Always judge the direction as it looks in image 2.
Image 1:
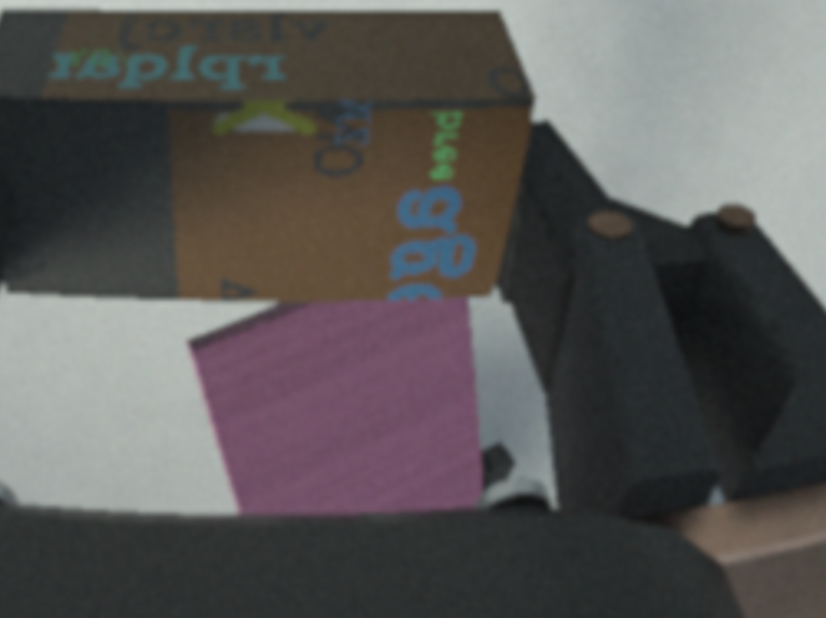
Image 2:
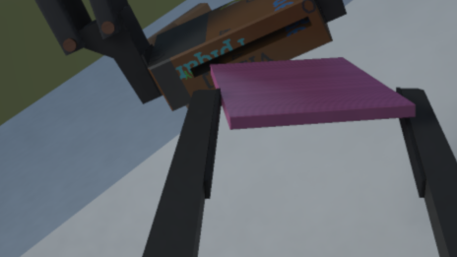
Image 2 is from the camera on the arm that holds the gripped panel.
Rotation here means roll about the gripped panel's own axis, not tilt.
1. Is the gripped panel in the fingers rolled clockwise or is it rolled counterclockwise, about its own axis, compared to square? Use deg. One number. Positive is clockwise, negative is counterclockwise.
-2
